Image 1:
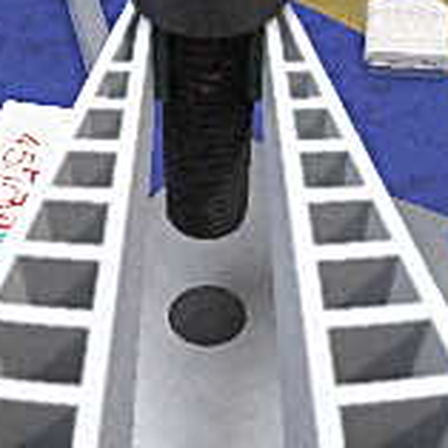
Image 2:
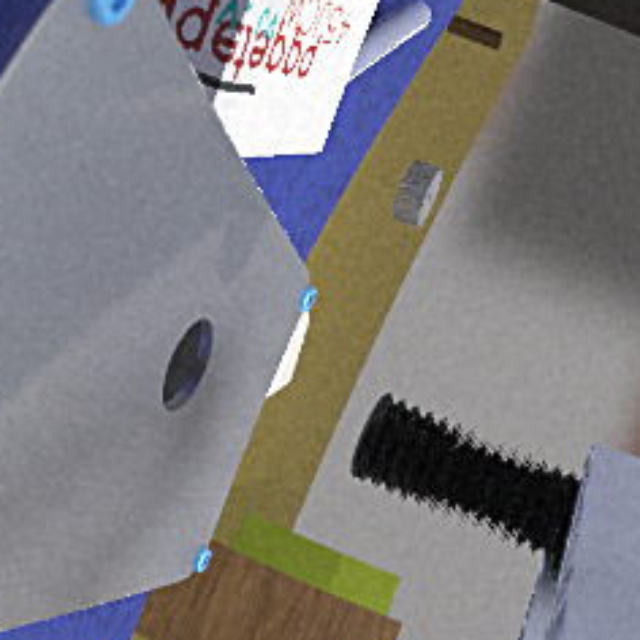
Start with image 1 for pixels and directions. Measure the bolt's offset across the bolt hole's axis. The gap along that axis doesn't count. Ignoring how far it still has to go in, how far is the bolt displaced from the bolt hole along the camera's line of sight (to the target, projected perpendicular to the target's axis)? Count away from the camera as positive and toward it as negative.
+3.2 mm
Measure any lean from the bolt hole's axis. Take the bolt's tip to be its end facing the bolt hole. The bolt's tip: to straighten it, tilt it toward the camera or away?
Toward, by 3°.
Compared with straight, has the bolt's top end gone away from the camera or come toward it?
Toward
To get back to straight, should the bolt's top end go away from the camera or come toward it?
Away
